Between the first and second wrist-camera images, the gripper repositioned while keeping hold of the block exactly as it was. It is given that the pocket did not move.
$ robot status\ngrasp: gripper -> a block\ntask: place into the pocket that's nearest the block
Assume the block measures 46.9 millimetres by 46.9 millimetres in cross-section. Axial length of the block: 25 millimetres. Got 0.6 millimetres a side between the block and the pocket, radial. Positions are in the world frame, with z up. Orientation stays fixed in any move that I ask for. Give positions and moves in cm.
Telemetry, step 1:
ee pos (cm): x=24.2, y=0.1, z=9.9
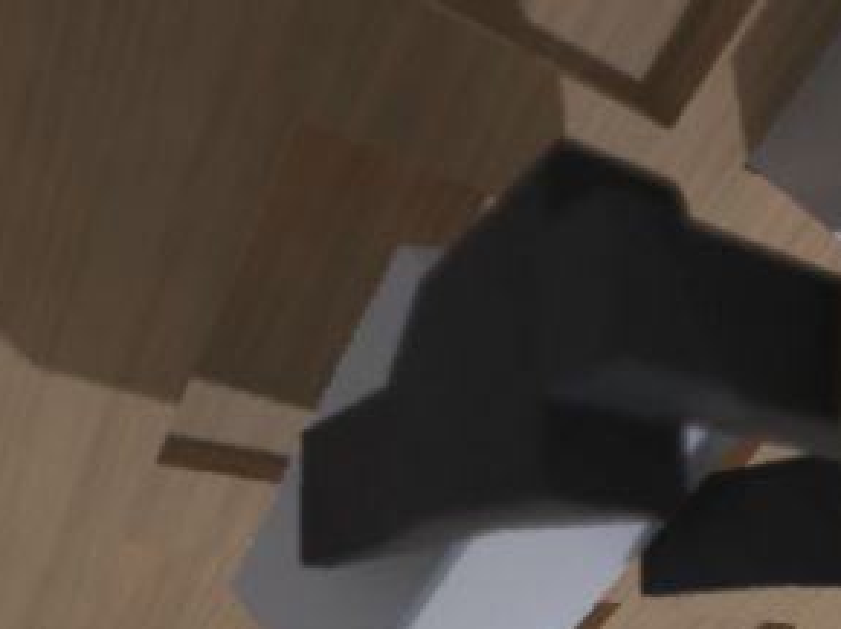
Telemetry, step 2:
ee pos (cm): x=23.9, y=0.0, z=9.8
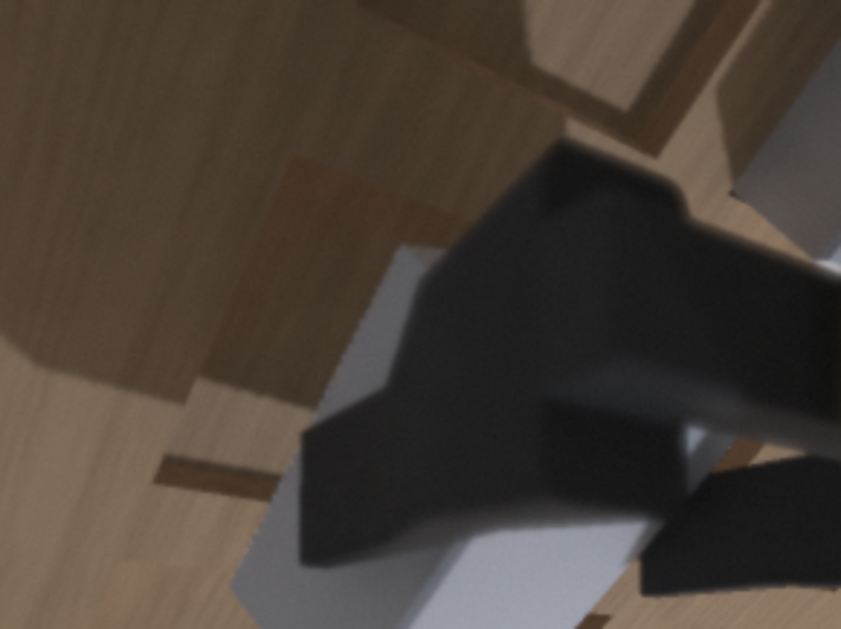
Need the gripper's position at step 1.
x=24.2, y=0.1, z=9.9
